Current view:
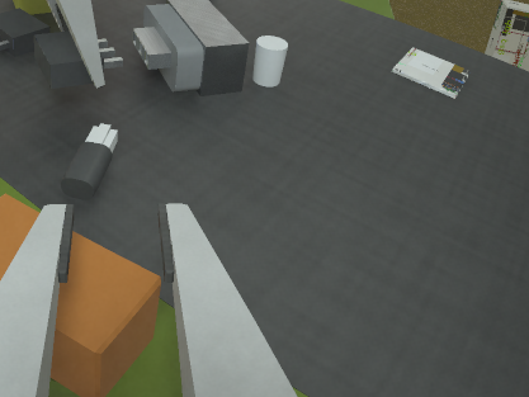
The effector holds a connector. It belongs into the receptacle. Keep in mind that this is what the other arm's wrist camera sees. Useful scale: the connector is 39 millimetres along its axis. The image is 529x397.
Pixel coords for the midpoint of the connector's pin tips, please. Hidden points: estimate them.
(113, 52)
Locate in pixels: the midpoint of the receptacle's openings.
(140, 48)
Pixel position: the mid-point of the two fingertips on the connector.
(85, 64)
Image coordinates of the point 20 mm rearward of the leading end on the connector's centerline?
(77, 56)
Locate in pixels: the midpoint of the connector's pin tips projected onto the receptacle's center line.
(107, 51)
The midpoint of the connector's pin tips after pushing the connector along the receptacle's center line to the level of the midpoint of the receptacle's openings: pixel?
(148, 48)
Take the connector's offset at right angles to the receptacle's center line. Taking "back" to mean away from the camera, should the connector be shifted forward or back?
back
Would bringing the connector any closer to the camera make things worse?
Yes
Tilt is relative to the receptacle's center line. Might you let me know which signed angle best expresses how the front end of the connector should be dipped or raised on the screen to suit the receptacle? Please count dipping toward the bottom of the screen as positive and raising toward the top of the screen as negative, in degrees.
+2°
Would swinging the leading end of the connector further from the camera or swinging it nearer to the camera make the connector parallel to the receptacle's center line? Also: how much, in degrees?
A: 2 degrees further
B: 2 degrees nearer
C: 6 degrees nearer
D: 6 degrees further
C
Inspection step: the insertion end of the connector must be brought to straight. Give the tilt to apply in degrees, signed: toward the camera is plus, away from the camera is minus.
6°
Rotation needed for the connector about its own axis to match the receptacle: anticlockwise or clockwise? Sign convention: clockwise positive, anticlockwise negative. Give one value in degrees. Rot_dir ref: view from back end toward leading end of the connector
+3
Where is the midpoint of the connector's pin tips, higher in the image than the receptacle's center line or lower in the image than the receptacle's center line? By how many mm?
0.7 mm lower
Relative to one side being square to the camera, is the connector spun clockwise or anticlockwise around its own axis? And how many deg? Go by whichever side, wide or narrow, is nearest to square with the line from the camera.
26 degrees clockwise
